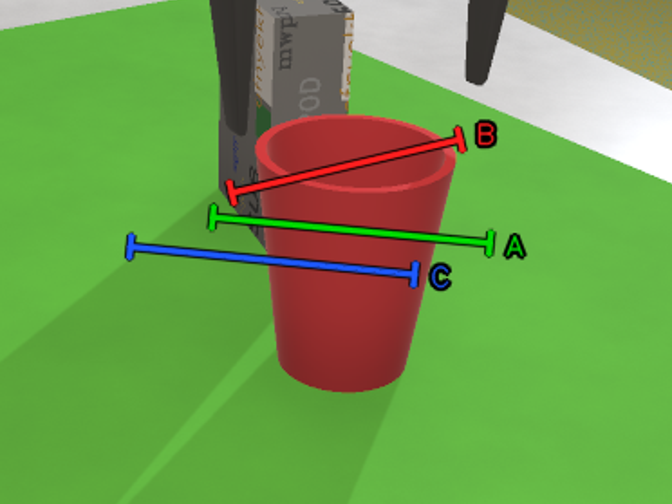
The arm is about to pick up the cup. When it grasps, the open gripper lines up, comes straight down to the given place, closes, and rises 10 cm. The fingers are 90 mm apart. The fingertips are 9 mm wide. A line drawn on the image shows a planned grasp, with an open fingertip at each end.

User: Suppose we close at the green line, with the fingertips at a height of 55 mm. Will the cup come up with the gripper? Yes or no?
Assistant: Yes
